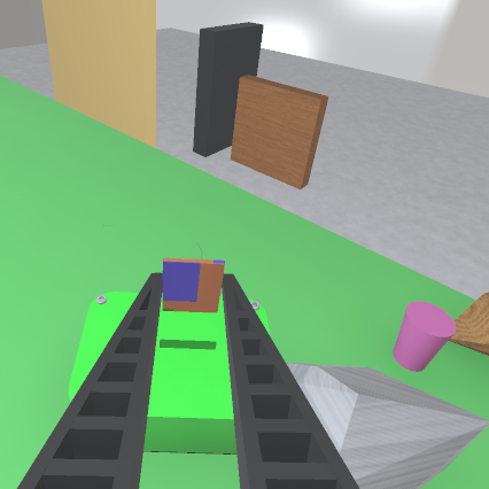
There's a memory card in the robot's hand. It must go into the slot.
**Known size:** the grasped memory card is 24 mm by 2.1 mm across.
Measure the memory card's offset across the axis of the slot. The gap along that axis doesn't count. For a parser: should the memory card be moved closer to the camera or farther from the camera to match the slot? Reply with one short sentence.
It should be moved closer to the camera.
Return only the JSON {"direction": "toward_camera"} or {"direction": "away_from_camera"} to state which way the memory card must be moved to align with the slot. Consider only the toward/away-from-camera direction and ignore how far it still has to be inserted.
{"direction": "toward_camera"}
